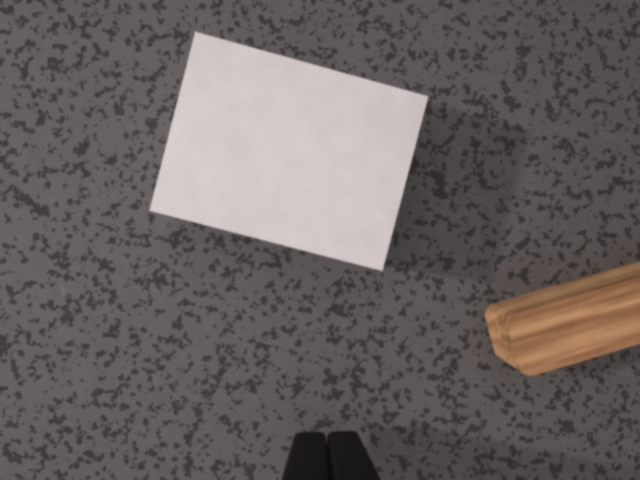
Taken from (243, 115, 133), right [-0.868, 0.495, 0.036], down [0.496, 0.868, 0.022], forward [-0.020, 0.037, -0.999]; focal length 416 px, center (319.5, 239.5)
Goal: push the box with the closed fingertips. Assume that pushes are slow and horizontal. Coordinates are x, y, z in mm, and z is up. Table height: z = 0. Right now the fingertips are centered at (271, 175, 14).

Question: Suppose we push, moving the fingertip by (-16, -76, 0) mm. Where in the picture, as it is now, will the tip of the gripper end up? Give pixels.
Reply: (242, 202)

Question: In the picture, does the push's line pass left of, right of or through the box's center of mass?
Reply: Left of it

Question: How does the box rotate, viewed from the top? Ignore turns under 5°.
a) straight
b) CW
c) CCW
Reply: b

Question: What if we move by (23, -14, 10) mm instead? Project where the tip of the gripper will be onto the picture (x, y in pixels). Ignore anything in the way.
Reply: (228, 479)

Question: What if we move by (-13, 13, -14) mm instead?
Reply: (378, 448)

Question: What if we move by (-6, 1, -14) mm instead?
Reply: (340, 428)
